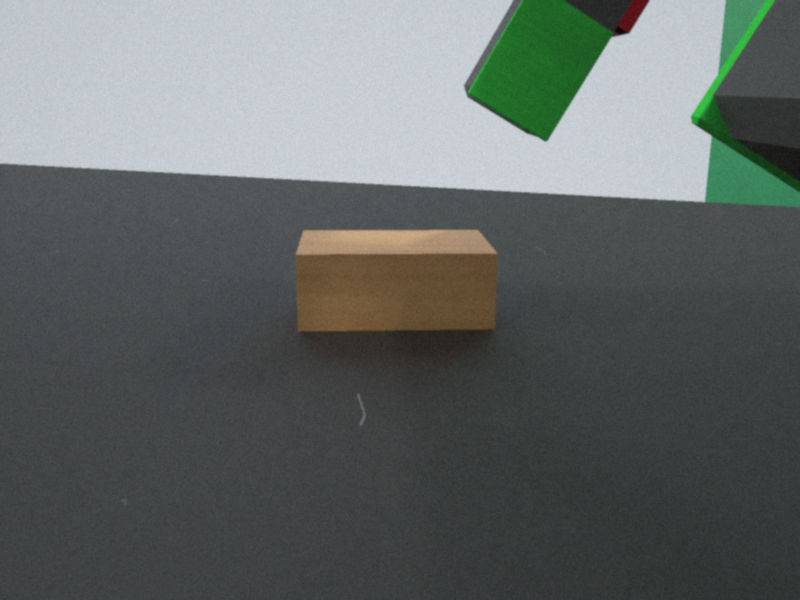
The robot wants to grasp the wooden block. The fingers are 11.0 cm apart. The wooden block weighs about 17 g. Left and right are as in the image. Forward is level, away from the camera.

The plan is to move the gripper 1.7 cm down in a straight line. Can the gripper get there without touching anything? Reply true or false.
true
